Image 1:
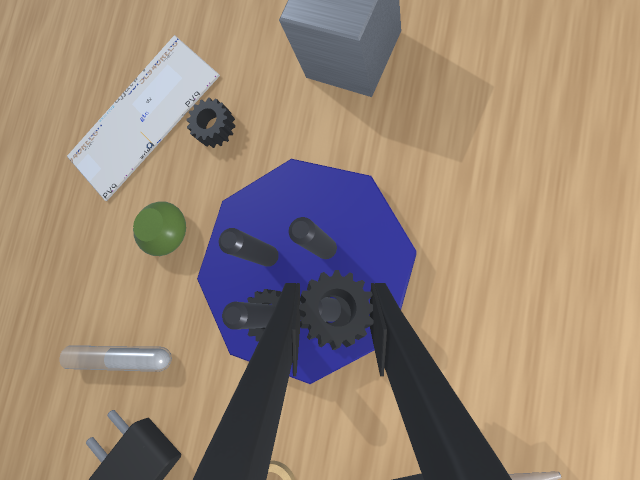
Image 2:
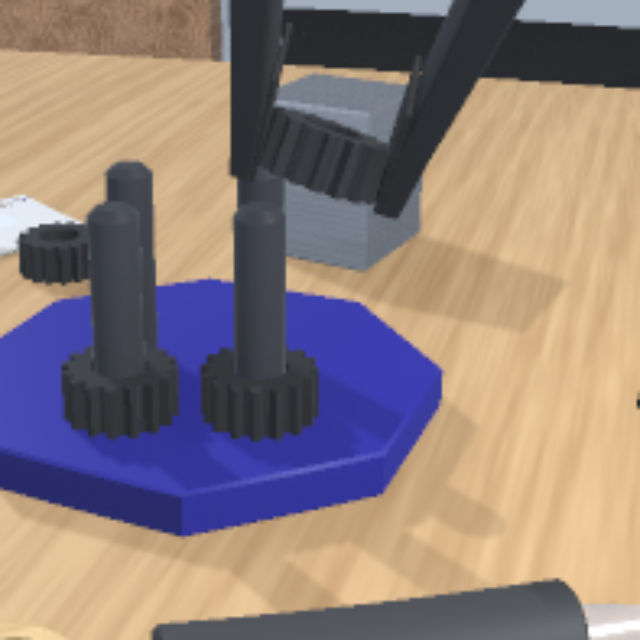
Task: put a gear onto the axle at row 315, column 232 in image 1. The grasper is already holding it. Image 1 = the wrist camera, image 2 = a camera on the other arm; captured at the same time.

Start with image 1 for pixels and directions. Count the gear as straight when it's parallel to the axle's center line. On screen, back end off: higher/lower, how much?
Higher, 9°
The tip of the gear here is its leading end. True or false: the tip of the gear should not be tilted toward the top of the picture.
False
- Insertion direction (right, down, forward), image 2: [0.03, 0.95, 0.30]
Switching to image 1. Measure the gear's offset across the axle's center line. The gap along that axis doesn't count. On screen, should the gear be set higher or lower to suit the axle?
lower
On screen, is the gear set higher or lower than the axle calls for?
higher
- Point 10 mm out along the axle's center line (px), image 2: [110, 159]
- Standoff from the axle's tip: 6 mm
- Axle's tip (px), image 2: [112, 206]
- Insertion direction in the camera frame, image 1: [0.23, 0.16, 0.96]
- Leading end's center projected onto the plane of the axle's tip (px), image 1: [336, 313]
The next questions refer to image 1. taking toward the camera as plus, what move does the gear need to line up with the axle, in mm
-41 mm
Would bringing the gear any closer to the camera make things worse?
Yes
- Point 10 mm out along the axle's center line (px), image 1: [220, 315]
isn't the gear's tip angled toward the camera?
no
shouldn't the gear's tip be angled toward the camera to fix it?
yes
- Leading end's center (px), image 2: [314, 181]
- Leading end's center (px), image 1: [333, 312]
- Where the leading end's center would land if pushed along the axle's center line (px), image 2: [314, 211]
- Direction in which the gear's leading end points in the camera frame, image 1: [-0.09, 0.30, 0.95]
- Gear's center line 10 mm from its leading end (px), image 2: [331, 134]
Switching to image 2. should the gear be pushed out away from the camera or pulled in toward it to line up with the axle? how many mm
pushed out away from the camera, 5 mm
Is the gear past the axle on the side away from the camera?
No
